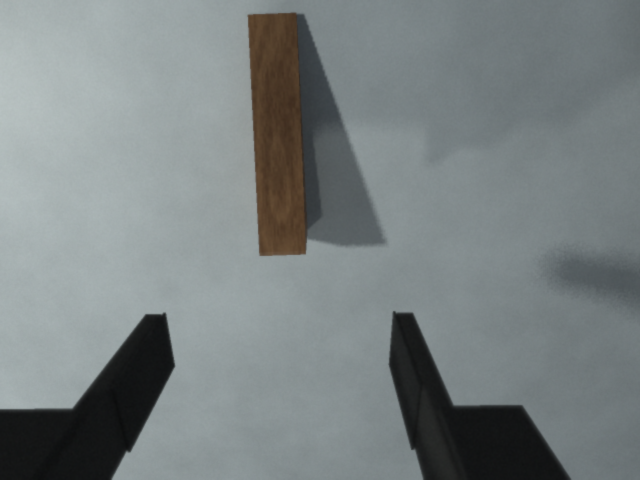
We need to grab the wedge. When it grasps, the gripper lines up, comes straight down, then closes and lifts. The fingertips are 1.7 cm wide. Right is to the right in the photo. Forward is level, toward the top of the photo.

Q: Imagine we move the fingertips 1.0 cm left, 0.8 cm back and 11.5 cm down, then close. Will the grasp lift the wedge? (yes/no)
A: yes

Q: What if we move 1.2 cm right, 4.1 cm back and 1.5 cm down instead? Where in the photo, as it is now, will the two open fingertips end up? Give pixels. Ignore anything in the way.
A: (238, 412) and (409, 410)

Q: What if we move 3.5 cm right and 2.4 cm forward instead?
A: (299, 255) and (539, 254)

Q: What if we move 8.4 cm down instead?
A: (234, 232) and (358, 232)

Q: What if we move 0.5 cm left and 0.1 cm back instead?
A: (152, 343) and (371, 341)

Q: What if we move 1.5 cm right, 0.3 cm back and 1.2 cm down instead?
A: (236, 323) and (433, 321)

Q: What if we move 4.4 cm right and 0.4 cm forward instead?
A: (334, 326) and (555, 325)

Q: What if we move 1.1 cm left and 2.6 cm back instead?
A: (147, 414) and (348, 413)
